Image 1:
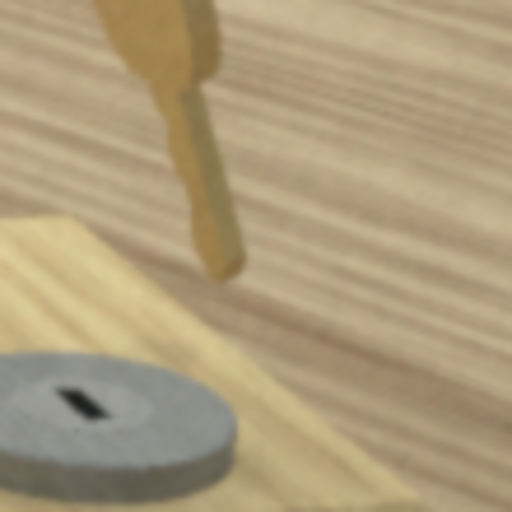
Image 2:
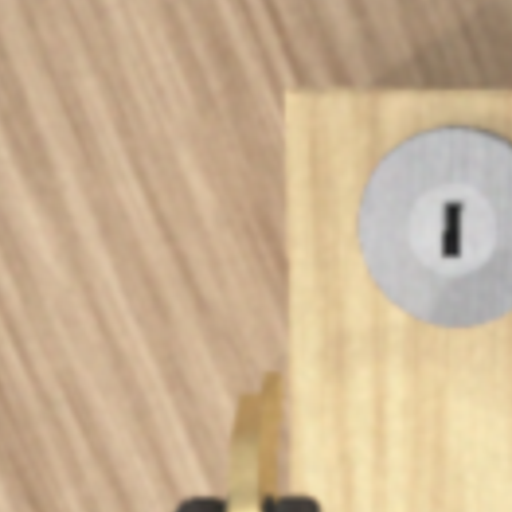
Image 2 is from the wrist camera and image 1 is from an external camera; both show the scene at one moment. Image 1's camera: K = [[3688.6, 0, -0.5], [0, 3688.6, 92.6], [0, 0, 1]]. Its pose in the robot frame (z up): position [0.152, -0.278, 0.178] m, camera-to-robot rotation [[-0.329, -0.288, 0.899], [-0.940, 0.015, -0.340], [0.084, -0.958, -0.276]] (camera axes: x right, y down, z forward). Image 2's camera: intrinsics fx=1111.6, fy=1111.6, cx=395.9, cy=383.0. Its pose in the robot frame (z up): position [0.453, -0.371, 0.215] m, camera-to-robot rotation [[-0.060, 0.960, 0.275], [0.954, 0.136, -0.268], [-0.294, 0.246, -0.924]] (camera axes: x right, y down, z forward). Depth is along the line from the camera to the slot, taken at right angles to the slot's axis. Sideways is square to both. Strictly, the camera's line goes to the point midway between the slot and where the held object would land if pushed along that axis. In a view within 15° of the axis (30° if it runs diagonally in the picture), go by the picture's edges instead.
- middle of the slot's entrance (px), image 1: (82, 404)
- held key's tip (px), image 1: (227, 276)
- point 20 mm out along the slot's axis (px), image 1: (100, 217)
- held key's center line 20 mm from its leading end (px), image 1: (181, 109)
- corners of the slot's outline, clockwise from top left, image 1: (52, 389), (79, 388), (114, 419), (86, 421)
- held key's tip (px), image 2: (275, 388)
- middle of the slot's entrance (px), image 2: (452, 229)
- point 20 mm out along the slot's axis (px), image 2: (416, 246)
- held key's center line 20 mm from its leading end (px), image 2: (265, 441)
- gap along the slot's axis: 2.5 mm
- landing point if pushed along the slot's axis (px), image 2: (281, 384)
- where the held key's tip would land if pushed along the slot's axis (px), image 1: (224, 297)
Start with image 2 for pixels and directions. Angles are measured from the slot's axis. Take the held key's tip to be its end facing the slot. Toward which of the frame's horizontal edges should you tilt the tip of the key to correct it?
Toward the bottom edge
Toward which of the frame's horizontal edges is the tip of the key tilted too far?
Toward the top edge
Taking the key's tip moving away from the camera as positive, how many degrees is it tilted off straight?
11°
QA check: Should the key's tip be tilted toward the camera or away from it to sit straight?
The tip should be tilted 11° toward the camera.
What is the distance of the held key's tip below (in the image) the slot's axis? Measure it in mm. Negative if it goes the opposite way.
8.0
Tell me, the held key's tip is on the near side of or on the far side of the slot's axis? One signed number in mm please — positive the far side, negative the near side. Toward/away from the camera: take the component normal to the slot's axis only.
39.7
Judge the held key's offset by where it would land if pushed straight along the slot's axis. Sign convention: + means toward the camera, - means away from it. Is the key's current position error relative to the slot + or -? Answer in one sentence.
The error is -.
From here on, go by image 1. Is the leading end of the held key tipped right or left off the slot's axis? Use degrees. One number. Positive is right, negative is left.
20
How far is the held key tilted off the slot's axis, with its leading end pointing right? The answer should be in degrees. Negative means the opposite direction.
20
